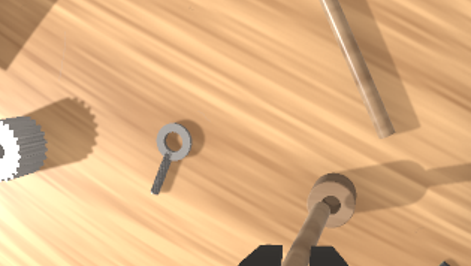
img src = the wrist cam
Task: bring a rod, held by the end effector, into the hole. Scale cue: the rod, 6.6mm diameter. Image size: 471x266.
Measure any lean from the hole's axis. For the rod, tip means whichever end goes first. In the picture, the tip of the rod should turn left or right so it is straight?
left
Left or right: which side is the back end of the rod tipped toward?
Left
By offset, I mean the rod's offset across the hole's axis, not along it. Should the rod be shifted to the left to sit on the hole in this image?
No
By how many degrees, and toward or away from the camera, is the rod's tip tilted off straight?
7 degrees, toward the camera.
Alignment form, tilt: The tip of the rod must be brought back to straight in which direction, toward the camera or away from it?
The tip must be brought back 7° away from the camera.
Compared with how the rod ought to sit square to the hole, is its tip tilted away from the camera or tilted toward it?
Toward it
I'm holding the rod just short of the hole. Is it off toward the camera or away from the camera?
It's off away from the camera.
